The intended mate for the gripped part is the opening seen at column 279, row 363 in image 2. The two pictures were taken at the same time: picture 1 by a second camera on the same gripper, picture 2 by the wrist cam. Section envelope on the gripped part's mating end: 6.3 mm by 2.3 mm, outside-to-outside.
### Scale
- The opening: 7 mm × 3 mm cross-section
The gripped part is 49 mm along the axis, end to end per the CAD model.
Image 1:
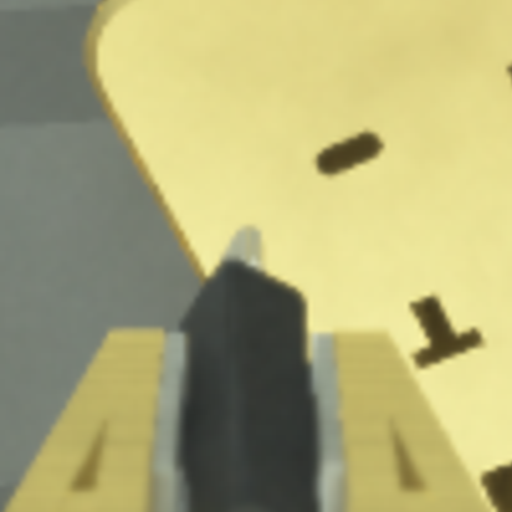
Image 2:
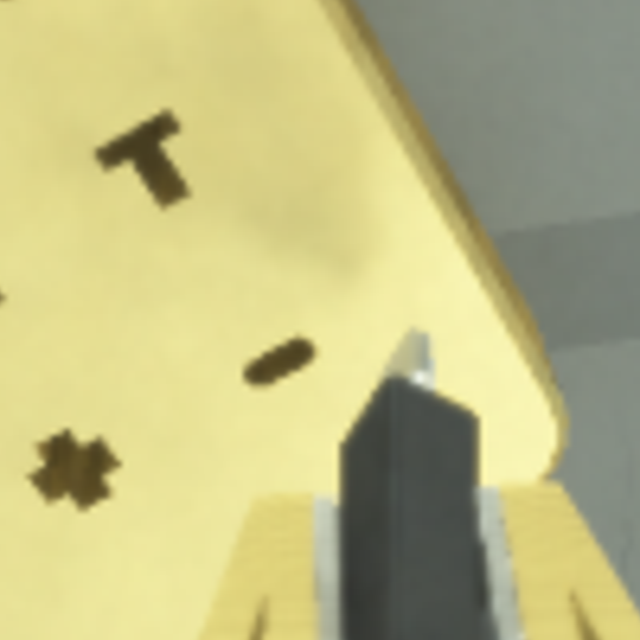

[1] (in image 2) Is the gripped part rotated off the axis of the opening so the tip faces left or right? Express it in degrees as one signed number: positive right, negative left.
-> 5

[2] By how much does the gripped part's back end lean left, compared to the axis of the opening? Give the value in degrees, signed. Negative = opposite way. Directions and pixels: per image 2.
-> 5
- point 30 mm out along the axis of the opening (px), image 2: x=296, y=544
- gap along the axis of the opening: 9.4 mm

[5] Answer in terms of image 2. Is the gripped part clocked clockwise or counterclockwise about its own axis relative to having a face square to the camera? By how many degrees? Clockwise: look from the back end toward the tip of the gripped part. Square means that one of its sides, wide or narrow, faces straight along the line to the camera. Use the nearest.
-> clockwise, 30°

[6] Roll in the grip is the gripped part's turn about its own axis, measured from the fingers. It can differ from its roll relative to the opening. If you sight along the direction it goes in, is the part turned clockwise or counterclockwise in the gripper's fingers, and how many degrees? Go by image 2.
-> Clockwise, 31 degrees
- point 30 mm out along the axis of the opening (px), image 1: x=351, y=302
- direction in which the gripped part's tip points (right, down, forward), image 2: [0.05, -0.52, 0.85]
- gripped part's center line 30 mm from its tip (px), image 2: x=410, y=552
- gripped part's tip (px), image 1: x=237, y=244

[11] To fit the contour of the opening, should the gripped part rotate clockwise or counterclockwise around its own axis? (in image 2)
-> clockwise
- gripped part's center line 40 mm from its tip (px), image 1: x=253, y=485
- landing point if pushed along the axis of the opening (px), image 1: x=243, y=201
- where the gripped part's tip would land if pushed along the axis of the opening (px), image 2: x=395, y=298

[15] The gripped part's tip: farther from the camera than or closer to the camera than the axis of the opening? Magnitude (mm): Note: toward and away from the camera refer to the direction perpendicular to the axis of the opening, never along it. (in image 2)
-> closer, 4.4 mm

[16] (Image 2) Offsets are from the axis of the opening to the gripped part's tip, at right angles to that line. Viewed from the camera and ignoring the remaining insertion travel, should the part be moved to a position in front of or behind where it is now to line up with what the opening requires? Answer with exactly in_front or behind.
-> behind
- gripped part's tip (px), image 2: x=406, y=347
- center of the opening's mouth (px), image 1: x=348, y=153
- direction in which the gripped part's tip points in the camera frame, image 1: [-0.04, -0.34, 0.94]
